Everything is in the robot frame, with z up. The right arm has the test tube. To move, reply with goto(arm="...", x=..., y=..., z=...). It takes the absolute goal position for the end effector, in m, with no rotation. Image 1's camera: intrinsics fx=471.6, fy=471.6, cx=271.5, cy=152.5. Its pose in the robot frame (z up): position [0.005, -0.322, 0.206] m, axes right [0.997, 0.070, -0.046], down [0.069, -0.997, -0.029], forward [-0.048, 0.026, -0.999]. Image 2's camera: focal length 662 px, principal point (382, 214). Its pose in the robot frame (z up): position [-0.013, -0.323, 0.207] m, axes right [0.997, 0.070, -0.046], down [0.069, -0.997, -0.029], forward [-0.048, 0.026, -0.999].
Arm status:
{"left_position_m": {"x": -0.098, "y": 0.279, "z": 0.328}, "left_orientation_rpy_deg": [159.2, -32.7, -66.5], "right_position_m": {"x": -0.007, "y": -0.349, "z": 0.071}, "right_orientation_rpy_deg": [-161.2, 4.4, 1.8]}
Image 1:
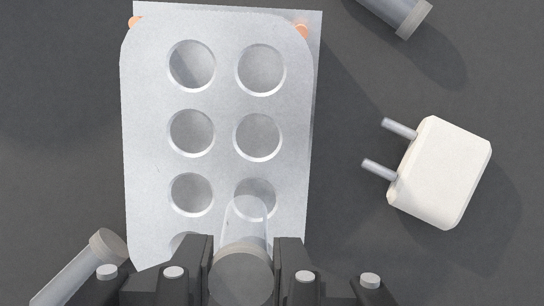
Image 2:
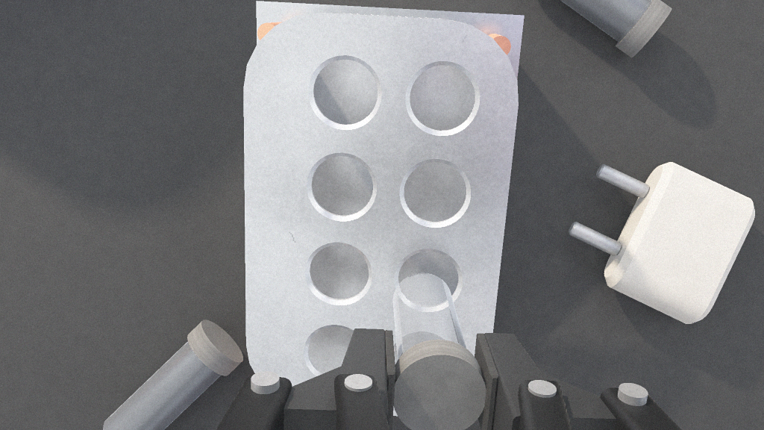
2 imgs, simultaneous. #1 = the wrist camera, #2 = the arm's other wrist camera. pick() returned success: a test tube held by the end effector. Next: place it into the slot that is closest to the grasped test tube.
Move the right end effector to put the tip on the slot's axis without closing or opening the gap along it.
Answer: goto(arm="right", x=-0.005, y=-0.349, z=0.071)
